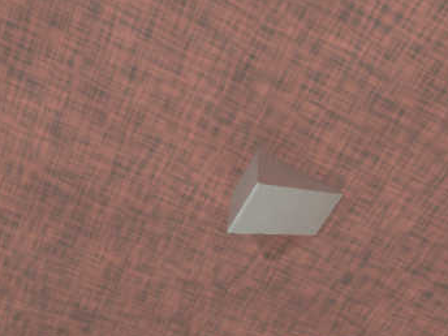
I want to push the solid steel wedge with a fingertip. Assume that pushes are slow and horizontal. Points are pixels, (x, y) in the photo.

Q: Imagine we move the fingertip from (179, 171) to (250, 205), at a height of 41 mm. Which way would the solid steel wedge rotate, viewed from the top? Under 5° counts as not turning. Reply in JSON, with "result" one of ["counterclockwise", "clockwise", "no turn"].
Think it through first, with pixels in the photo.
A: In the photo, it goes mostly right.
The center of mass is at (275, 198). Projected to the push's height, it's at (276, 217).
The push's line passes through the center of mass.
Pushing right, through the center of mass, slides it with almost no turn.
Answer: {"result": "no turn"}
